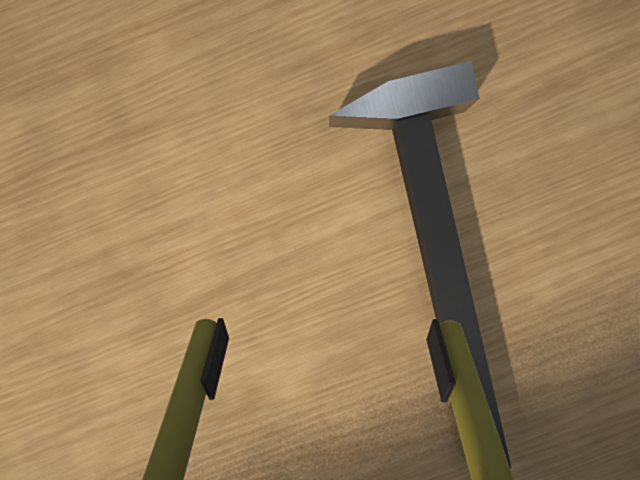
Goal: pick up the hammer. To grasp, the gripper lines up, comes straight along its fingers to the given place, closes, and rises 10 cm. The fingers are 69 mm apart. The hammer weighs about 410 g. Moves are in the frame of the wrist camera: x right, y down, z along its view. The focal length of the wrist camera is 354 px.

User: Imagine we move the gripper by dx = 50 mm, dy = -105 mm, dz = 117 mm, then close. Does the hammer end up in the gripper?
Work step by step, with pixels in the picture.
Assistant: Open fingertips: [347, 129] and [450, 128]
Their height above the table: 14 mm
Way in: clear.
The fingers overlap it by 10 mm from their tips.
Width at the pads: 24 mm
Once gripped, the pads press on it about 5° from head-on.
Weight: about 410 g
Center of mass: [417, 129]
The pads can hold that.
Answer: Yes
